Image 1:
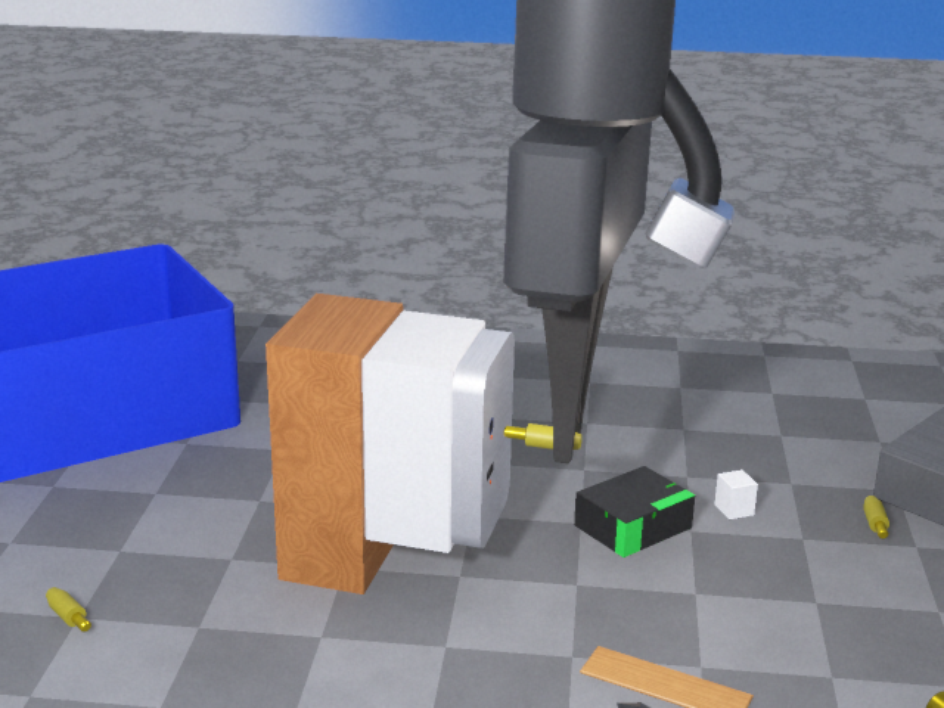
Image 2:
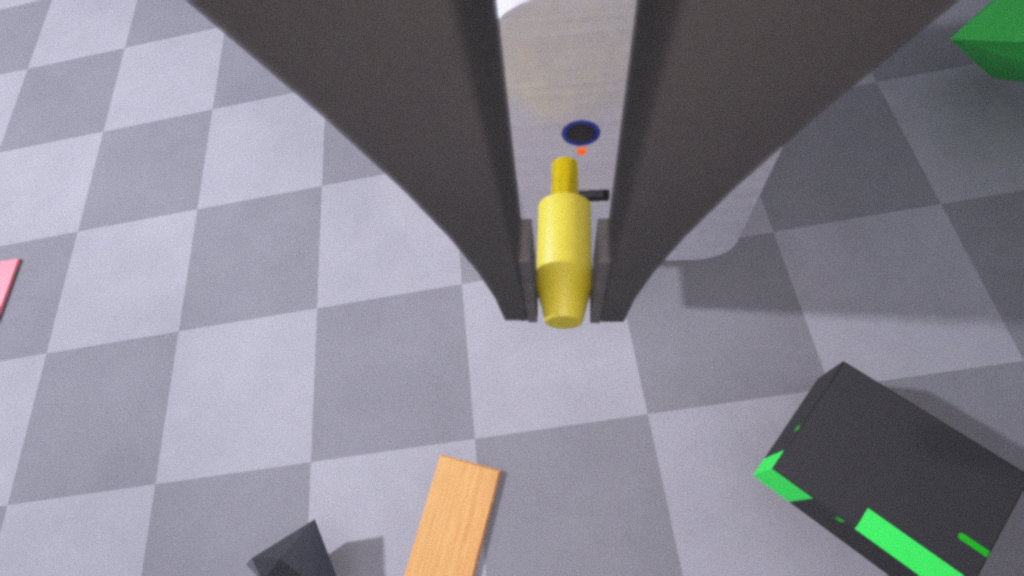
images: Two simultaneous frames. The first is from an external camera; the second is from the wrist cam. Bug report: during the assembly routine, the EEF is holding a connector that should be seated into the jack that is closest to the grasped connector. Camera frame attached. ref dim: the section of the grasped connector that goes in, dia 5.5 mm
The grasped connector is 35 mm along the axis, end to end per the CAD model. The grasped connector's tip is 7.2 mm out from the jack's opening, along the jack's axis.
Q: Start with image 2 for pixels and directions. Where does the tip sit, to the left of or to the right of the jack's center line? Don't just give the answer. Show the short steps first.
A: Tip at [565, 161], jack at [580, 133]
Gap along the axis ≈ 7.2 mm
Pushed straight in, it lands at [565, 134]
Its miss has a component of 15.7 px left
Scale that way ≈ 4.74 px/mm
Offset = 15.7 / 4.74 = 3.3 mm
Final answer: left

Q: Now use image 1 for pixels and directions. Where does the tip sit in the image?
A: [504, 431]

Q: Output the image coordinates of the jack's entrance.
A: [491, 426]

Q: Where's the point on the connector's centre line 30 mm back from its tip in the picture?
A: [568, 440]

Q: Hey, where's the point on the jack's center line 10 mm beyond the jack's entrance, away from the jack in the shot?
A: [512, 428]

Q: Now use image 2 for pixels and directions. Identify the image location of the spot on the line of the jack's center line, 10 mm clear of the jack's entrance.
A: [581, 172]

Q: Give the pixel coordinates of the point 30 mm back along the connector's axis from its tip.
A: [563, 294]

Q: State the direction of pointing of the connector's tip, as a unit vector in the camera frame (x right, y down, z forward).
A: [0.05, -0.92, 0.40]

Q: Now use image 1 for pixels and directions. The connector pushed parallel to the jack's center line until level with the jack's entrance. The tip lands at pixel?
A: [489, 429]
